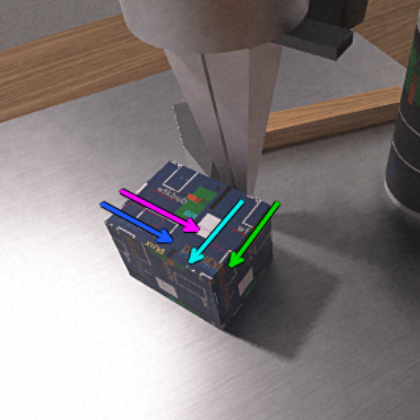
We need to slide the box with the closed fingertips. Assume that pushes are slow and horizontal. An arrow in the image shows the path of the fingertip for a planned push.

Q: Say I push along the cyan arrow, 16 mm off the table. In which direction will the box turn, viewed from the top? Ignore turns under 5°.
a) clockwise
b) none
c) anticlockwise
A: b
